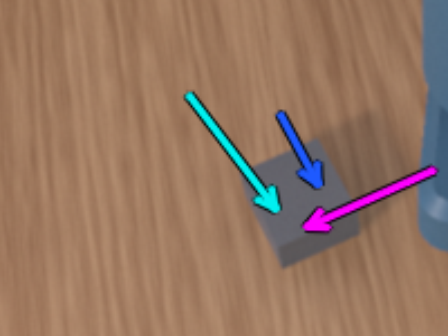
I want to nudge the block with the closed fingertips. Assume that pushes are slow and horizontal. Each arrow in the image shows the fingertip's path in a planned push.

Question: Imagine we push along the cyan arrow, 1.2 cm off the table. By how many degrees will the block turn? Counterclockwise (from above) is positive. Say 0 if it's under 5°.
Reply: 45
